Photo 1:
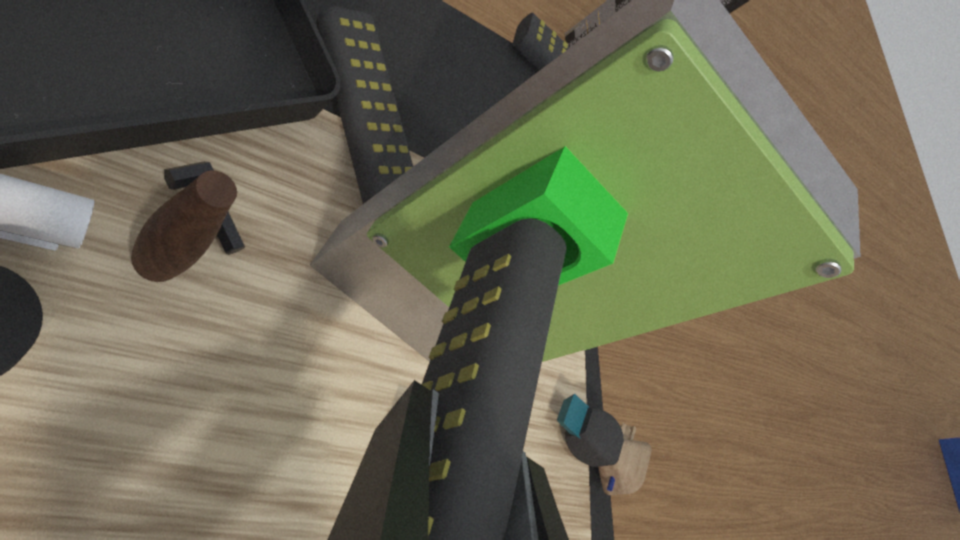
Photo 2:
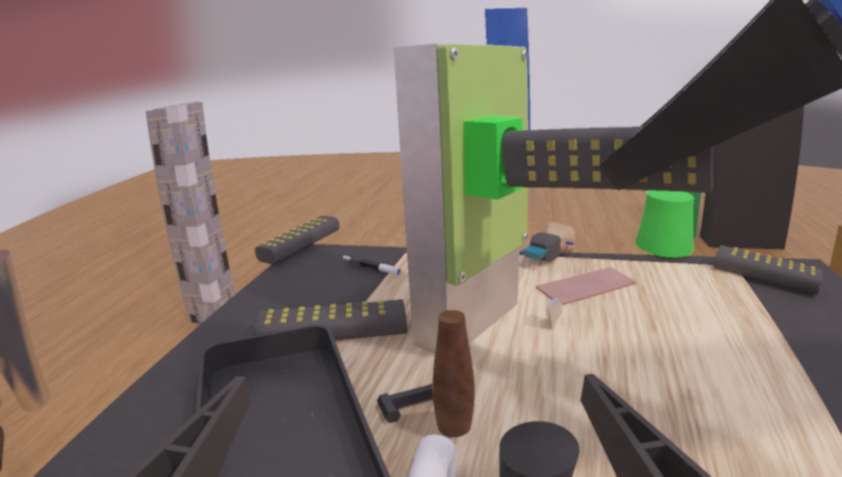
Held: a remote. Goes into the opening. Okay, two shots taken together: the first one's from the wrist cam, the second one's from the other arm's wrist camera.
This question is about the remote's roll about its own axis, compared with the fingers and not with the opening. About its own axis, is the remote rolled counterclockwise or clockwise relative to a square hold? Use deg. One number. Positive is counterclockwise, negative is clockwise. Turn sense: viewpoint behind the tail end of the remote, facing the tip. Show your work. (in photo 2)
Across its tip, its midline runs from (508, 131) to (512, 185)
Square in the fingers, that would run from (505, 133) to (515, 183)
So it's rolled about 14° clockwise
Final answer: -14
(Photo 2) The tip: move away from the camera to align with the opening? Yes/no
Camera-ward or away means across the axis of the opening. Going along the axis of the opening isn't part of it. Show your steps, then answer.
Photo 2: tip at (510, 159), opening at (510, 157)
Photo 1: tip at (516, 251), opening at (526, 254)
Let g be the gap along the axis, d the offset away from photo 2's camera, and s the offset downward in photo 2
s ≈ 0.8 mm
In photo 2 it looks 0.0 mm out along the axis: 0.88 g + 0.48 d = 0.0
In photo 1 it looks -3.2 mm across the axis (right is positive): 0.73 d - 0.68 s = -3.2
Solving: g = 2.0 mm, d = -3.6 mm
Final answer: yes
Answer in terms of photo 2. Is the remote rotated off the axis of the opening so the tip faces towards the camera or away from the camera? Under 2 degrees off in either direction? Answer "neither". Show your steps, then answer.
Tip at (510, 159)
50 mm back along its center line: (595, 158)
If it were straight, that would be at (594, 169)
The difference has a component of 0.7 px away from the camera
At about 0.62 px/mm, that's 0.7 / 0.62 = 1.1 mm
Its tail end leans asin(1.1 / 50) = 1° that way, so its tip points towards the camera
Final answer: neither
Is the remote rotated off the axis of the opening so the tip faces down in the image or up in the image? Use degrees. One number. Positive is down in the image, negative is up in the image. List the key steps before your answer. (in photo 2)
Tip at (510, 159)
50 mm back along its center line: (595, 158)
If it were straight, that would be at (594, 169)
The difference has a component of 11.3 px up in the image
At about 1.95 px/mm, that's 11.3 / 1.95 = 5.8 mm
Its tail end leans asin(5.8 / 50) = 7° that way, so its tip points down in the image
Final answer: 7
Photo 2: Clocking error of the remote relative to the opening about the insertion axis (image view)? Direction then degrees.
CW 2 deg
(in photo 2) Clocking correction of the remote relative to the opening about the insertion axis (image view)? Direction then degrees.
CCW 2 deg
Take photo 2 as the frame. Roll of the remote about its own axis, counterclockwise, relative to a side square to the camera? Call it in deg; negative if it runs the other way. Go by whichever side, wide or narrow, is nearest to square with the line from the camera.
7
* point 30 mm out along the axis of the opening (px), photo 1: (493, 332)
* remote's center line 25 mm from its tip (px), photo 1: (497, 315)
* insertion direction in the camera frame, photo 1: [0.35, -0.71, 0.61]
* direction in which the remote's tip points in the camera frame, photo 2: [-0.79, -0.07, 0.61]
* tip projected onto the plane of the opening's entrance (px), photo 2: (507, 158)
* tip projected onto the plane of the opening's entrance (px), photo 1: (518, 247)
